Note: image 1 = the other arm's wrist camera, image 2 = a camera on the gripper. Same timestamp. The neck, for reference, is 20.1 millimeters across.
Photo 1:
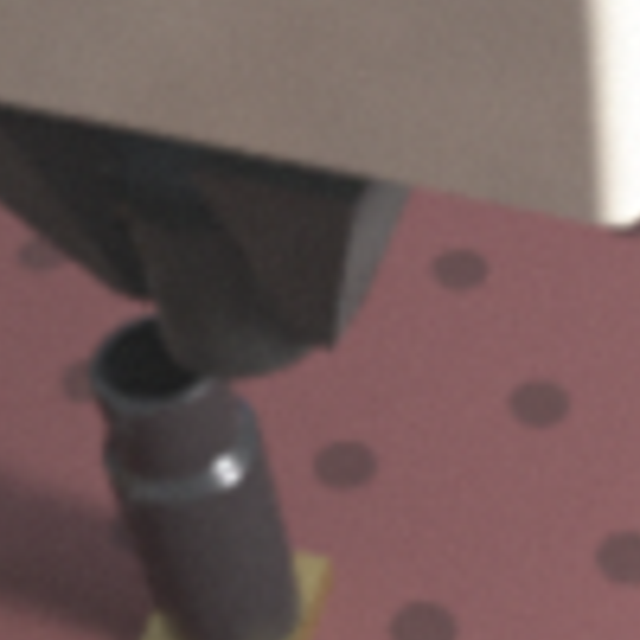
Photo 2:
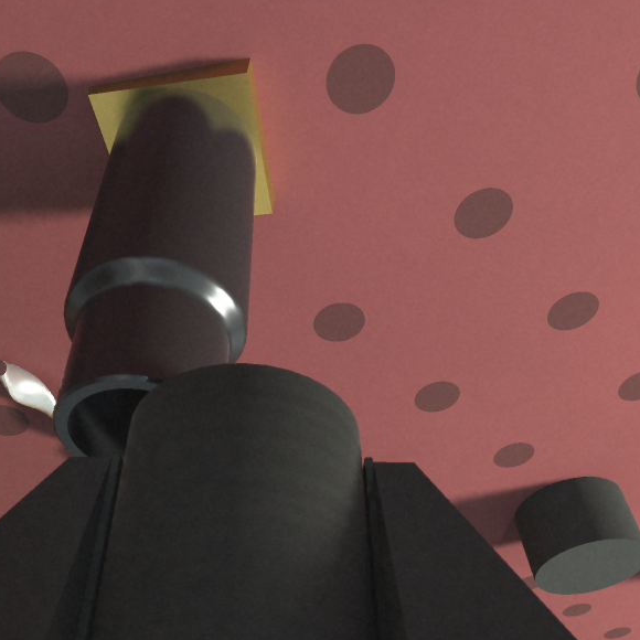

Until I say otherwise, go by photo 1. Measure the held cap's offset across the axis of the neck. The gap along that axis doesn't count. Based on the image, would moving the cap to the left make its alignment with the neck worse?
No
